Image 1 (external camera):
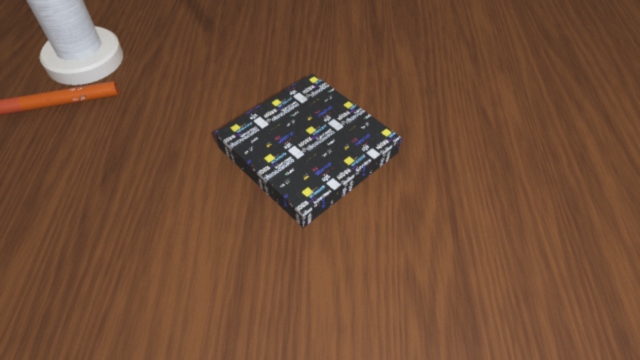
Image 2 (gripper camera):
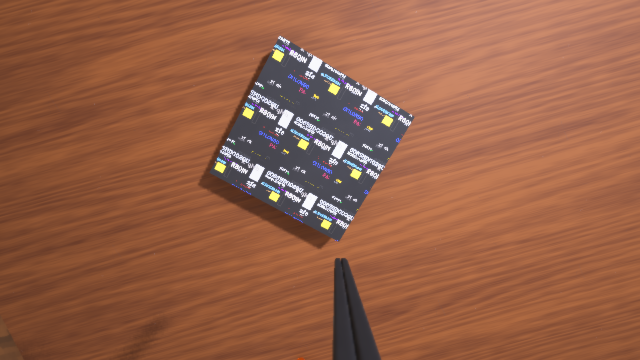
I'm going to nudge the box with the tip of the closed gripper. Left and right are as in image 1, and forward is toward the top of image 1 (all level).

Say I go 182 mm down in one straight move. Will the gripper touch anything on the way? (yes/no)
yes
